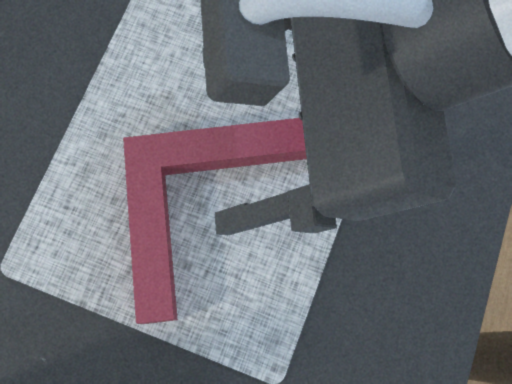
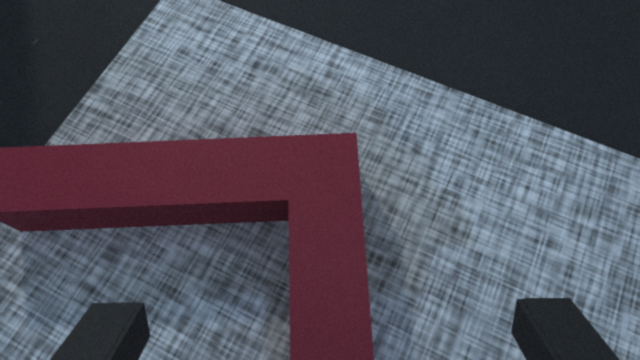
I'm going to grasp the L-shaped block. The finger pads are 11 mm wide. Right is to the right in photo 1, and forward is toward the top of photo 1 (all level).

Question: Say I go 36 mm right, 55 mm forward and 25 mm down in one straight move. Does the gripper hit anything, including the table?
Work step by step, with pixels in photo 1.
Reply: Path of the gripper's tip: [215, 139] to [269, 78]
Height above the table: 30 mm to 6 mm
After 54 mm, a finger hits the L-shaped block at [259, 157].
Answer: Yes
